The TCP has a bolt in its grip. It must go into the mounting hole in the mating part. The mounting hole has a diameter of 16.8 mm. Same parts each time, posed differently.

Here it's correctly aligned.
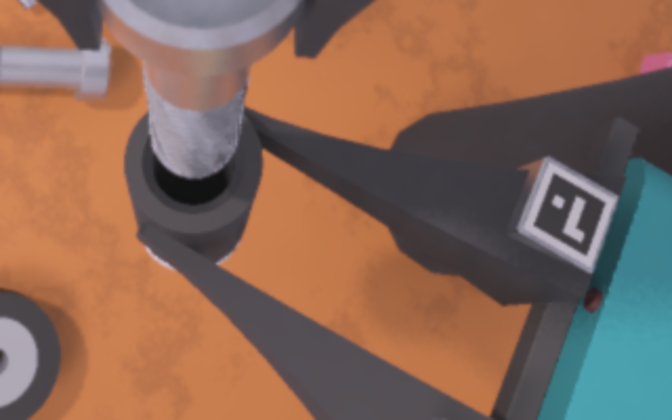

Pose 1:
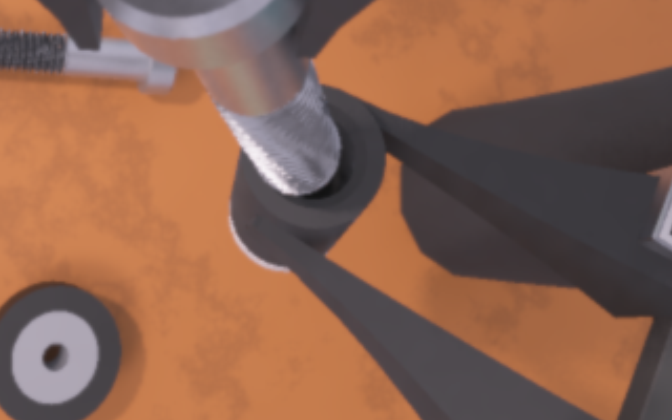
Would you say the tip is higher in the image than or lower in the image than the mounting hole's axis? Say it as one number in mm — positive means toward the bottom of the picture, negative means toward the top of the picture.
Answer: +2.7
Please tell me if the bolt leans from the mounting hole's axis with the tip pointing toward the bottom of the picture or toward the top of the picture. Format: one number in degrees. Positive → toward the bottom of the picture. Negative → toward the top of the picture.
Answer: +2.8

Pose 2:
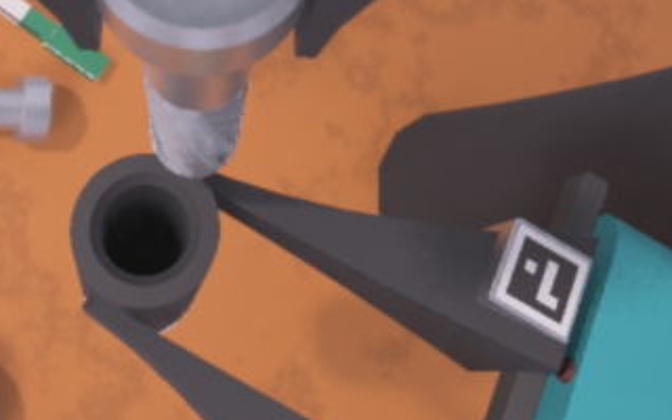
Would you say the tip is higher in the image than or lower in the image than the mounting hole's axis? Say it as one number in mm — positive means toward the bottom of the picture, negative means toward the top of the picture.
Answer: -14.2
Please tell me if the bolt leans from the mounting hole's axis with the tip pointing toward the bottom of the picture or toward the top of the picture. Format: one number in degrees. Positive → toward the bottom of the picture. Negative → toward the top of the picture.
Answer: -1.2

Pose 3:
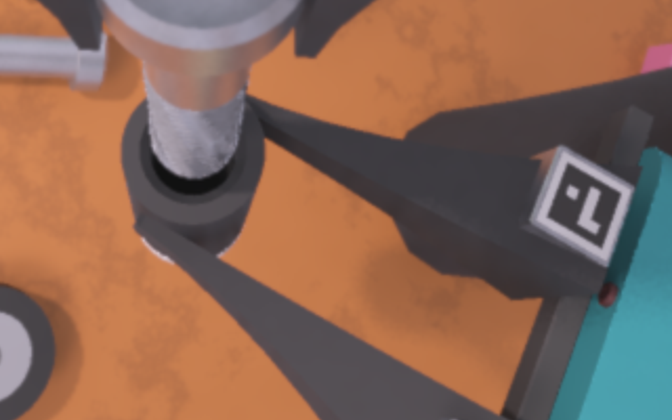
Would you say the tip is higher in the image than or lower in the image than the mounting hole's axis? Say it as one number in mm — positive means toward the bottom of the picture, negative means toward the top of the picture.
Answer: +0.1
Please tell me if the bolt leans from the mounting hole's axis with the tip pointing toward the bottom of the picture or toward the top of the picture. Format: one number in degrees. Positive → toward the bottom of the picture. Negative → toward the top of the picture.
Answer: +0.3

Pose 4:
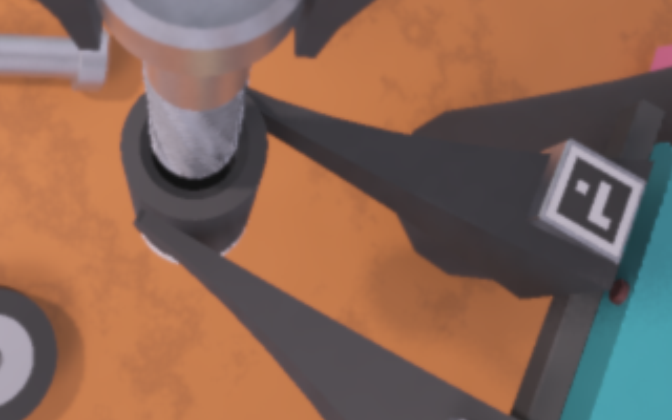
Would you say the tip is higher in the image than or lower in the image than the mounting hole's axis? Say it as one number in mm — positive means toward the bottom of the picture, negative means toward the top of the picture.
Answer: +0.2
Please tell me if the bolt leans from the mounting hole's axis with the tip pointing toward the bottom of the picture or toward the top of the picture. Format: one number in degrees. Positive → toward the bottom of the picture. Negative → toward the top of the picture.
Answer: -0.1

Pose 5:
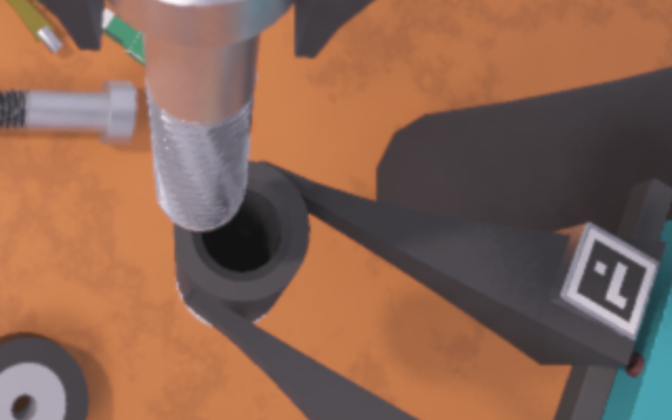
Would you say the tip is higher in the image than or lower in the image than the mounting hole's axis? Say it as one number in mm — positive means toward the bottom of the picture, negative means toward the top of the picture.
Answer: -1.4
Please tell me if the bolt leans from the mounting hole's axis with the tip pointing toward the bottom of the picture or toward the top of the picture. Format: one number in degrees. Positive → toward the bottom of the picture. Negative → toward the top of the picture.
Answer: +8.5

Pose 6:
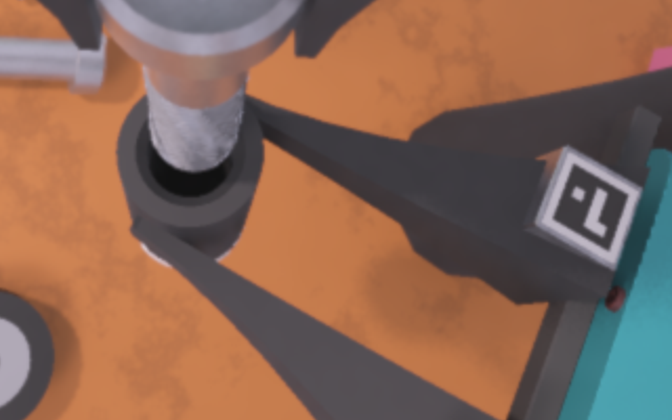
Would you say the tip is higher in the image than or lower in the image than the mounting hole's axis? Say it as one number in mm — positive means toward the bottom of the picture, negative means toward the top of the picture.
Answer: -2.2
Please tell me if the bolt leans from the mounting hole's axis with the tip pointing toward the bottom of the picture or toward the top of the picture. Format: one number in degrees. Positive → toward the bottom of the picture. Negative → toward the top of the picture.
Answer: -1.2

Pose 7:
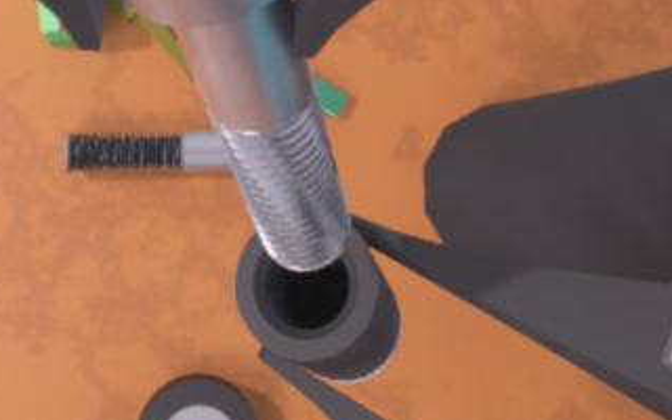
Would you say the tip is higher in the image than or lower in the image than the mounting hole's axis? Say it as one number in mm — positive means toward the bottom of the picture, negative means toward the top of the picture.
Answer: -4.6
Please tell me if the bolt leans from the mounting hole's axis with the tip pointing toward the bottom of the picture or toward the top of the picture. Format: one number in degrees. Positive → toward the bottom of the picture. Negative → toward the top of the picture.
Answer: +14.5
